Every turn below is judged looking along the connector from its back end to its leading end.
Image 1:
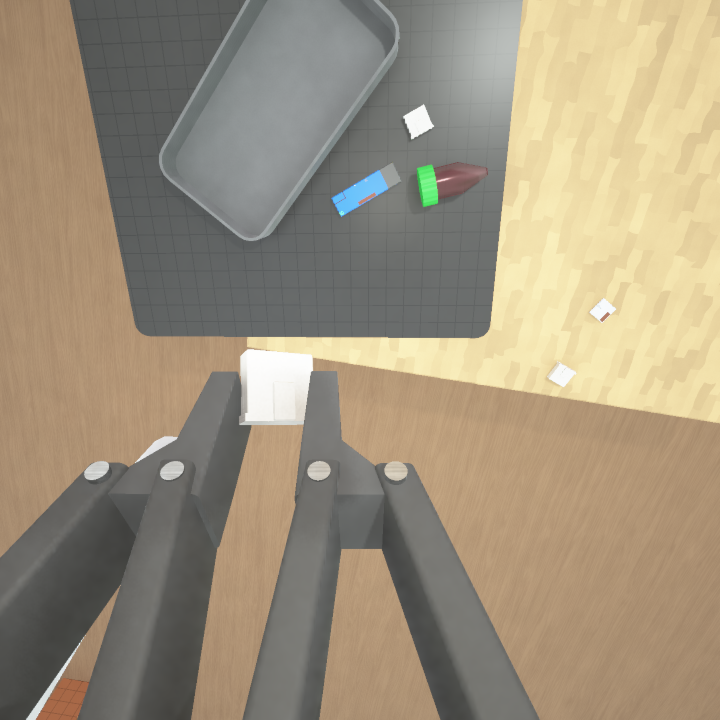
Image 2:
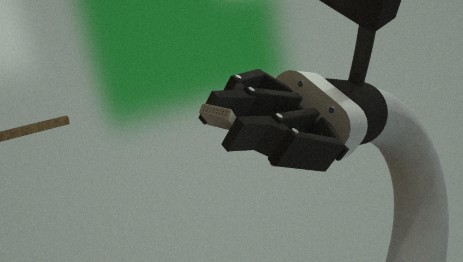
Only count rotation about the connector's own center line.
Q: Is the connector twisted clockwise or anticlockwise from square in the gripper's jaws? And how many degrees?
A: 32° clockwise

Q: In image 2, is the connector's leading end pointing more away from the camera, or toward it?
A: toward
